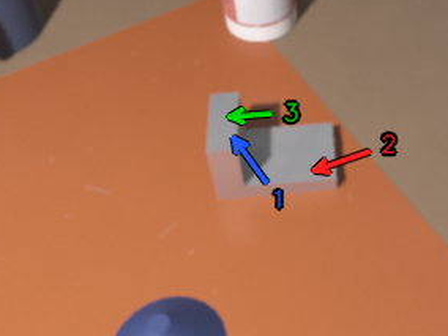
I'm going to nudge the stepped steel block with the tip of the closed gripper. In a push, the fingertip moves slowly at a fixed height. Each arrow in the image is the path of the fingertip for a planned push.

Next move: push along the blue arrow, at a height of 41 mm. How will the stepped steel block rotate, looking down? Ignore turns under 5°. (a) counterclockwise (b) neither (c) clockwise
c
